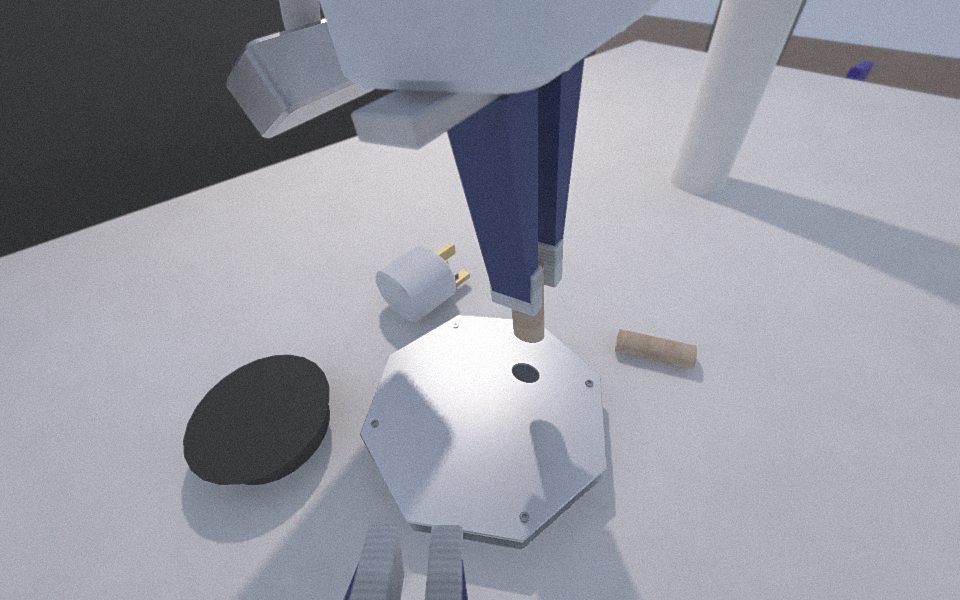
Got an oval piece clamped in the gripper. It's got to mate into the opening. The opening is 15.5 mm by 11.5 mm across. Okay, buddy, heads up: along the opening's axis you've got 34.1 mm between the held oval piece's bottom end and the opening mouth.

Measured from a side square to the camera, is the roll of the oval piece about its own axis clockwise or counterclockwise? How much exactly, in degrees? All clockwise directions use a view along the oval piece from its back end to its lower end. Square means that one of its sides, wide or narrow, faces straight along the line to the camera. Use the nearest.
clockwise, 29.9°
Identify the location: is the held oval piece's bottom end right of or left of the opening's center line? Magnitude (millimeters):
right, 1 mm
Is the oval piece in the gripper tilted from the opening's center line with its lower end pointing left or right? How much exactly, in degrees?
right, 3.7°
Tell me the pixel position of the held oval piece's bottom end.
(528, 333)
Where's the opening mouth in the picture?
(525, 372)
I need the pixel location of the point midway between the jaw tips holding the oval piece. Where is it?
(527, 290)
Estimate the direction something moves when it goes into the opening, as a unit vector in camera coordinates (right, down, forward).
[0.08, 0.68, 0.73]
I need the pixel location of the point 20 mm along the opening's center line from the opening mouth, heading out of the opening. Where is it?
(526, 349)
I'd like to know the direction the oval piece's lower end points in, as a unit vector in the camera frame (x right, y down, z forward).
[0.14, 0.71, 0.69]
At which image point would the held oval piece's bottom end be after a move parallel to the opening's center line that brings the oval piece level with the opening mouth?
(526, 374)
